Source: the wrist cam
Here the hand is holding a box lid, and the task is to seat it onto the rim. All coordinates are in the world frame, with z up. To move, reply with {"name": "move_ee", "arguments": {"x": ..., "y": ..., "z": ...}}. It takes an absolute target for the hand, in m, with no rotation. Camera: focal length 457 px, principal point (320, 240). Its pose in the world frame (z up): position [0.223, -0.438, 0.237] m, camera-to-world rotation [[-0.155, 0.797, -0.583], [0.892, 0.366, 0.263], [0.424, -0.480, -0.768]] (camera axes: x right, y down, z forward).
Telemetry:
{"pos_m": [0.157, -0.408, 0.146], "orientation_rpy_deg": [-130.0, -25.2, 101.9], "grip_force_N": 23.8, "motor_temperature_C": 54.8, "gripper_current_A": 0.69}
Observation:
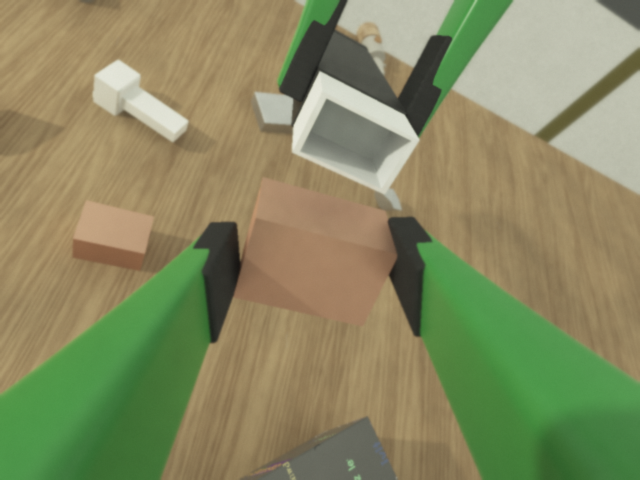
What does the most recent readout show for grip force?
23.8 N

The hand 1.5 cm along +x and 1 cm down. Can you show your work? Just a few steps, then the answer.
Now at [0.157, -0.408, 0.146]
Move by [0.015, 0.000, -0.010]
x: 0.157 + 0.015 = 0.172
y: -0.408 + 0.000 = -0.408
z: 0.146 - 0.010 = 0.136
Answer: {"name": "move_ee", "arguments": {"x": 0.172, "y": -0.408, "z": 0.136}}
